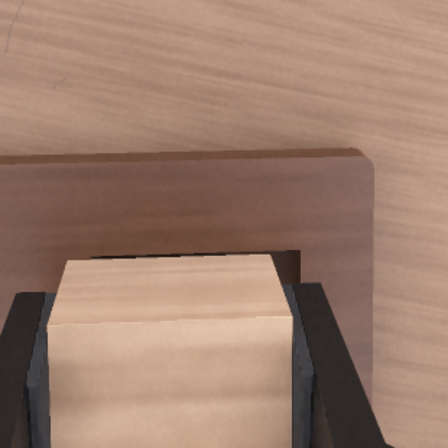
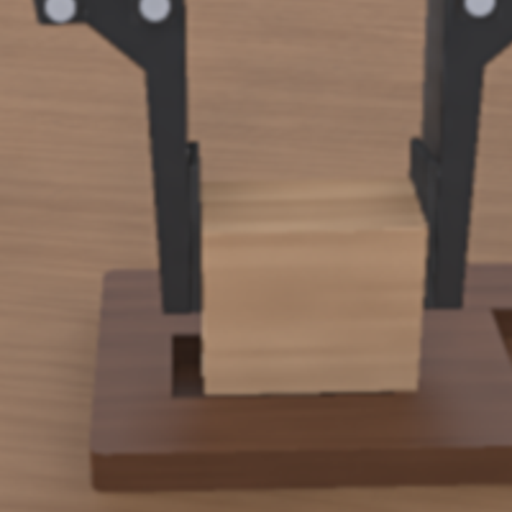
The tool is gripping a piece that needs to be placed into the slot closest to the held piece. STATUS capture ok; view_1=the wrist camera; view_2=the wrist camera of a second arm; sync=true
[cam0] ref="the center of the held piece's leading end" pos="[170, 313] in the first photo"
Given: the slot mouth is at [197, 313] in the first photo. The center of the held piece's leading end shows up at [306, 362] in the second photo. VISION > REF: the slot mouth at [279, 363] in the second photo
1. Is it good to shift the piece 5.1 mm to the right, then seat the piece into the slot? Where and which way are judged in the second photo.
No. That move goes the wrong way. Shift the piece 5.1 mm to the left. Then guide it straight in.
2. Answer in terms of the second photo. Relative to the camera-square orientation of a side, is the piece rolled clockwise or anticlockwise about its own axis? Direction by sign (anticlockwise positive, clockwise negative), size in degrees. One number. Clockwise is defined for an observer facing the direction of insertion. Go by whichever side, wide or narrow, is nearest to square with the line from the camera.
5
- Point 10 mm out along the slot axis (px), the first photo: [199, 334]
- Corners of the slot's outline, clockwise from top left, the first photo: [90, 256], [300, 249], [300, 368], [93, 377]
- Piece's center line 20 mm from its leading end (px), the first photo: [171, 357]
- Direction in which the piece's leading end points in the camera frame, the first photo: [-0.08, -0.10, 0.99]
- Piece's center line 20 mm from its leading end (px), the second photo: [308, 264]
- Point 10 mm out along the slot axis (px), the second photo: [279, 315]
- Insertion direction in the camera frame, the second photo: [0.01, 0.86, 0.50]
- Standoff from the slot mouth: 0.2 mm
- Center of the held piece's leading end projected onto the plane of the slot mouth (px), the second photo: [306, 363]
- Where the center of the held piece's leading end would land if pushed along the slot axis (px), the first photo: [170, 312]
